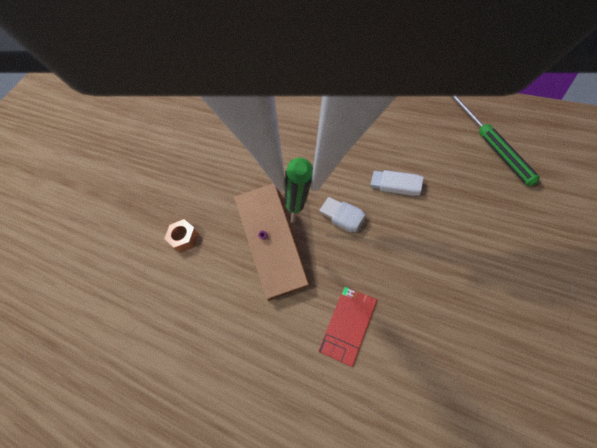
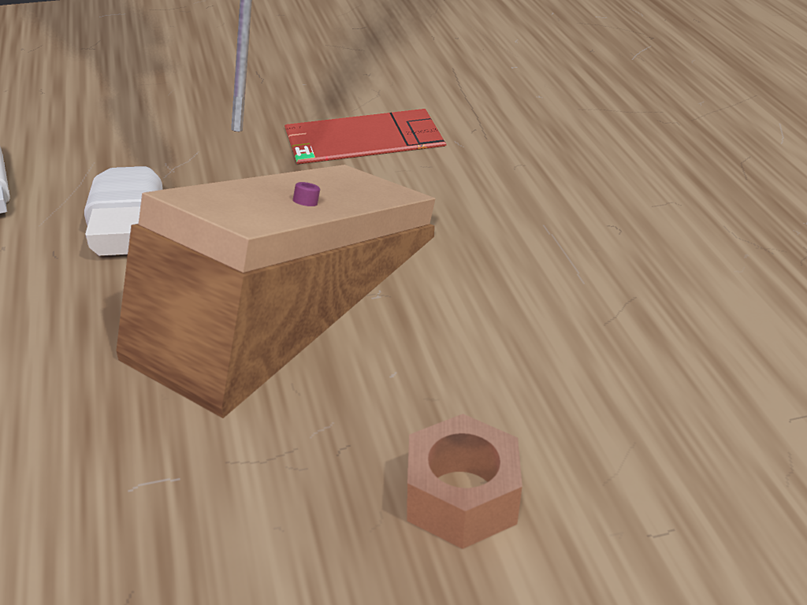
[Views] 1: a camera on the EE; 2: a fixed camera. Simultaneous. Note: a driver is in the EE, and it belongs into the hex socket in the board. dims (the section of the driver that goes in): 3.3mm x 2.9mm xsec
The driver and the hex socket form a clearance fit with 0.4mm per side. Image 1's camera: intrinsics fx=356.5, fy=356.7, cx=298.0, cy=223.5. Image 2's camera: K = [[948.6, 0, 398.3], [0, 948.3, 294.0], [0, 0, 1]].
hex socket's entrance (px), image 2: (308, 185)
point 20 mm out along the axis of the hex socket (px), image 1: (258, 232)
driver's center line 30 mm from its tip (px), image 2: (244, 24)

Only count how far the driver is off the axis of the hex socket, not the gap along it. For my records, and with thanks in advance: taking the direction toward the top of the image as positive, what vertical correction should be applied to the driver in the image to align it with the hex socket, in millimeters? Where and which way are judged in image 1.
-10 mm

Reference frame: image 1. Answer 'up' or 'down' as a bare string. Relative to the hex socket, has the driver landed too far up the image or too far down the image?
up
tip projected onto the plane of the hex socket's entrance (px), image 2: (232, 157)
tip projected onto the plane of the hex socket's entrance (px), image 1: (293, 222)
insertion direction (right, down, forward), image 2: [-0.21, 0.91, 0.35]
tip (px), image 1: (292, 221)
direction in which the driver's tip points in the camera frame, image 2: [-0.12, 0.95, 0.30]
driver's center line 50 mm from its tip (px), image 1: (294, 208)
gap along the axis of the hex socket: 8 mm
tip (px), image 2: (236, 130)

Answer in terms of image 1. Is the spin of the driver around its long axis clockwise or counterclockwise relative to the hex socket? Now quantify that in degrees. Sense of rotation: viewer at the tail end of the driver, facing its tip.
Can't tell exactly from this view: somewhere between 30.0 degrees clockwise and 1.0 degrees counterclockwise. I'd look again from closer, or from another side.
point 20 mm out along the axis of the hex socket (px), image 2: (320, 116)

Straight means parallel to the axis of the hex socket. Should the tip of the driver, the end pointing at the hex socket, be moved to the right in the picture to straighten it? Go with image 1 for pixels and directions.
Yes
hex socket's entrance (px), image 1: (262, 234)

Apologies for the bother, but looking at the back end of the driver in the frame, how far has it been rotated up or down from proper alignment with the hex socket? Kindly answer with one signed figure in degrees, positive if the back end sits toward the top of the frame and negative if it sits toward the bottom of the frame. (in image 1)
+2.1°

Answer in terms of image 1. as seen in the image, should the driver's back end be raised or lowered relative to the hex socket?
it should be lowered.

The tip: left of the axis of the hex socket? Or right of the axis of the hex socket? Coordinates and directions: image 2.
left
